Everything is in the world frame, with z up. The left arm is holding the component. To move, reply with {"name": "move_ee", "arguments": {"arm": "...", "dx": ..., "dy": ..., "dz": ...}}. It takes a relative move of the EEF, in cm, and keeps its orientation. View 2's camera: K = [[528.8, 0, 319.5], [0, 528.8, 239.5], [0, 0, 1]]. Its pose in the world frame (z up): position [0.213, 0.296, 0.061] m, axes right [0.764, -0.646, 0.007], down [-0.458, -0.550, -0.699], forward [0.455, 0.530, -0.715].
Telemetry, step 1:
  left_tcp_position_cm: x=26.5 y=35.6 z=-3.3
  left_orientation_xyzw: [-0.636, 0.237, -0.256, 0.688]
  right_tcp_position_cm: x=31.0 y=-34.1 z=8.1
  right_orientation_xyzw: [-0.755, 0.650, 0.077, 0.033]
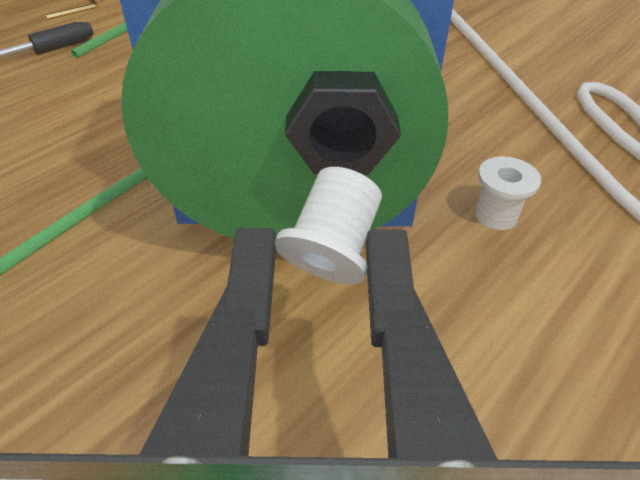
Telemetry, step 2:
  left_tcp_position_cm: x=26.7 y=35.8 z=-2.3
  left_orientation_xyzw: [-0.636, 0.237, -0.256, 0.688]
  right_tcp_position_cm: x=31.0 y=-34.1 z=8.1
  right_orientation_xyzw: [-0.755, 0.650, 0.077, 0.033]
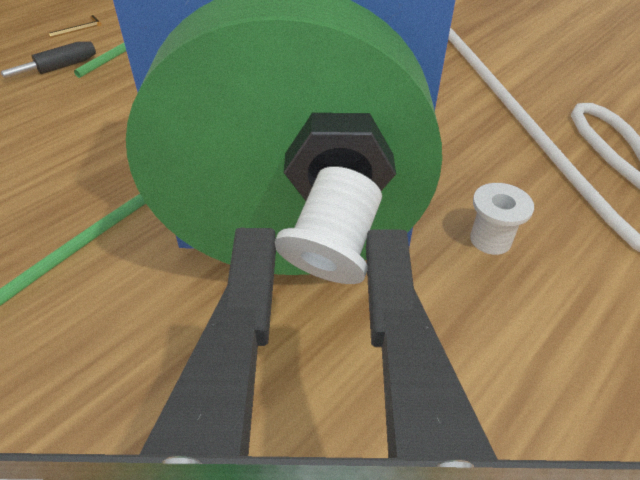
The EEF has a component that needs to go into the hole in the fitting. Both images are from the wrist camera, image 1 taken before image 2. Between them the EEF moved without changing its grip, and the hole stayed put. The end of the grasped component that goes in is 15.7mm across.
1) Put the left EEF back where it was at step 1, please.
{"name": "move_ee", "arguments": {"arm": "left", "dx": -0.2, "dy": -0.2, "dz": -1.0}}
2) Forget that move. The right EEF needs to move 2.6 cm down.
{"name": "move_ee", "arguments": {"arm": "right", "dx": 0.0, "dy": 0.0, "dz": -2.6}}
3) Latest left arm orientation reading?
[-0.636, 0.237, -0.256, 0.688]
